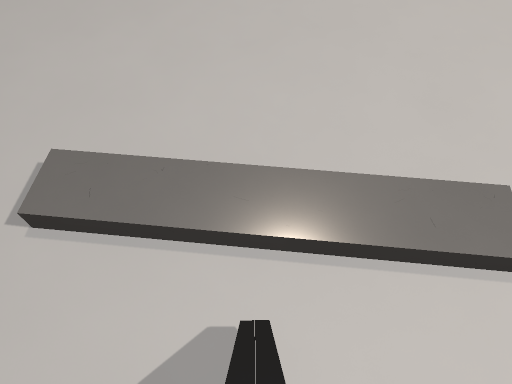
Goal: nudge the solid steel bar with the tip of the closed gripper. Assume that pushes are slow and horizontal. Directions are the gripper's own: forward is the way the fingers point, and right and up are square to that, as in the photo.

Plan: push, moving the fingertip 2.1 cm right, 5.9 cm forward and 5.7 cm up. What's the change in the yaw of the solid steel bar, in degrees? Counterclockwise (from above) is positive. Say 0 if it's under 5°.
17

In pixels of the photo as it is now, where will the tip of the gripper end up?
(291, 175)

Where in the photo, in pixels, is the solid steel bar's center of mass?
(269, 206)

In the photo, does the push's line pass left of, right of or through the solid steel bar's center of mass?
Right of it

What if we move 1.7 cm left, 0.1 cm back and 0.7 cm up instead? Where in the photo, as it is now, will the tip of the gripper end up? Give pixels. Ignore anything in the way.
(214, 318)

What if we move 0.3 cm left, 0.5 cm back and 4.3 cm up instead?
(247, 238)
